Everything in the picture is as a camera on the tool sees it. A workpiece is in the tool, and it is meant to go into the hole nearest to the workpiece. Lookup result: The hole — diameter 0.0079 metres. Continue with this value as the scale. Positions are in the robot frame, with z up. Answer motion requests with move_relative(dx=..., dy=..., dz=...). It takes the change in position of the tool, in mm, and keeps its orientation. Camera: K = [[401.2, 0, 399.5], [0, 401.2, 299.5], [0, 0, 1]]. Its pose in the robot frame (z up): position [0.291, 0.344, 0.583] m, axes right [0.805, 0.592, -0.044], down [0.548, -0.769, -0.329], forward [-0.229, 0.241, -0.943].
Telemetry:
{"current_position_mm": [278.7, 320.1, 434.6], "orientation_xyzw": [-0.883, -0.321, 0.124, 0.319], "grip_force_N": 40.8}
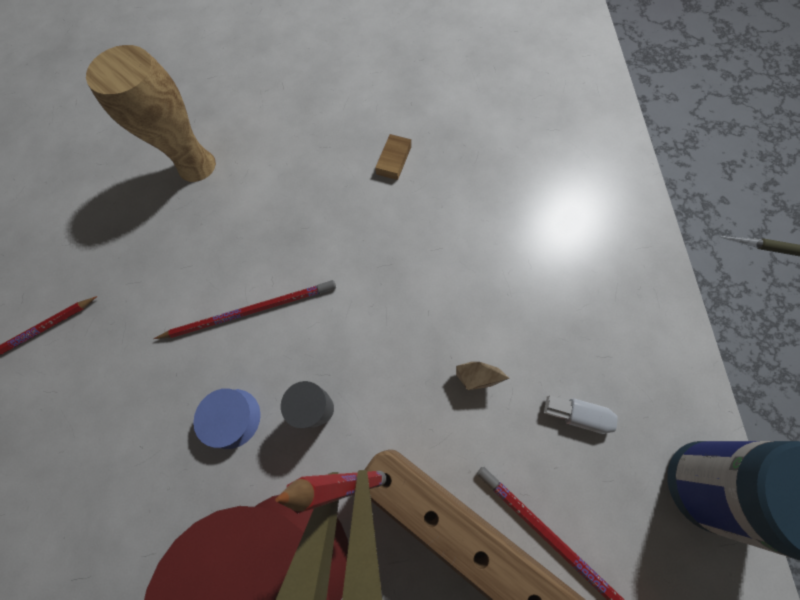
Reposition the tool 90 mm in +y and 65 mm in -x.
move_relative(dx=-65.0, dy=90.0, dz=0.0)
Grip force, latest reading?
40.8 N
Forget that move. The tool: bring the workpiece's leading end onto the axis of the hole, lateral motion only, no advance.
move_relative(dx=2.6, dy=-1.8, dz=0.0)
